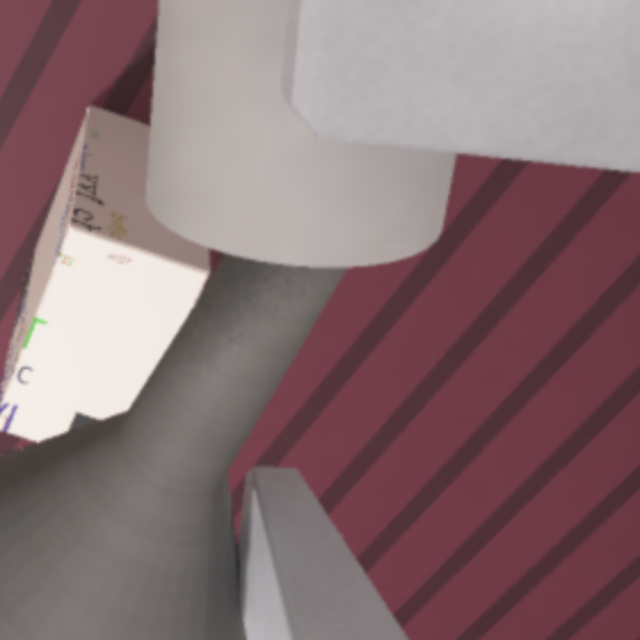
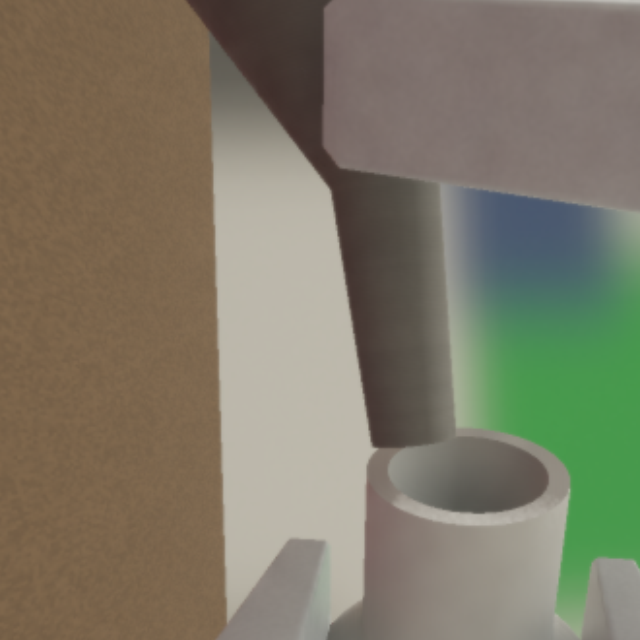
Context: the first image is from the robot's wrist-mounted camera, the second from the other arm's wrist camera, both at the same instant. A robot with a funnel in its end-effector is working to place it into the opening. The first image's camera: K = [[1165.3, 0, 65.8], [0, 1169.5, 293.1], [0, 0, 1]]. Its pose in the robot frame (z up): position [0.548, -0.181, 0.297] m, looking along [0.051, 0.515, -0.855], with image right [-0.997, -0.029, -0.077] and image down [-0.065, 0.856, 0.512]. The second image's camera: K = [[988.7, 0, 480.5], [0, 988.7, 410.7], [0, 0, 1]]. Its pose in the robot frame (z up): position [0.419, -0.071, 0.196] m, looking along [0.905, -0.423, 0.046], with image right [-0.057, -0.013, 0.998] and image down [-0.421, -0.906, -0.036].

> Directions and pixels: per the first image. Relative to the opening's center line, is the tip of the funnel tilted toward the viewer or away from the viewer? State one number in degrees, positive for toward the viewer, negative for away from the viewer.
+6
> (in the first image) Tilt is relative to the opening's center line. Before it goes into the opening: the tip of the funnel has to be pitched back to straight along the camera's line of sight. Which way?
Away from the lens
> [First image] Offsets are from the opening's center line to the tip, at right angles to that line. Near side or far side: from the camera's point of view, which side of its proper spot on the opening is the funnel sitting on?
Far side
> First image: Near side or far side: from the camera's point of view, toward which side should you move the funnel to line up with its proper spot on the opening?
Near side
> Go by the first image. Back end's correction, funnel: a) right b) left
a
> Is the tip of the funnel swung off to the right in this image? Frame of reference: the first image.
Yes.
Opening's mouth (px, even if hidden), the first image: (291, 205)
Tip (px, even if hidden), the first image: (304, 231)
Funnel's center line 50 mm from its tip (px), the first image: (113, 545)
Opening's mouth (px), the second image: (468, 472)
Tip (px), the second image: (414, 441)
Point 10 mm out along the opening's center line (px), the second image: (474, 402)
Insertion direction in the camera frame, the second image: [-0.07, 0.91, 0.42]
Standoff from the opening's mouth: 5.6 mm
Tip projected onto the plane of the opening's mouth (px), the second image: (412, 480)
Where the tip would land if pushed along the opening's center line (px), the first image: (311, 179)
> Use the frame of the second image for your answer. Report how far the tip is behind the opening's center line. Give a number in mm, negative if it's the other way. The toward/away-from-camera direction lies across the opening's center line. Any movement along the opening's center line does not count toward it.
-3.1
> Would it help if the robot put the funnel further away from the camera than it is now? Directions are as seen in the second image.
Yes
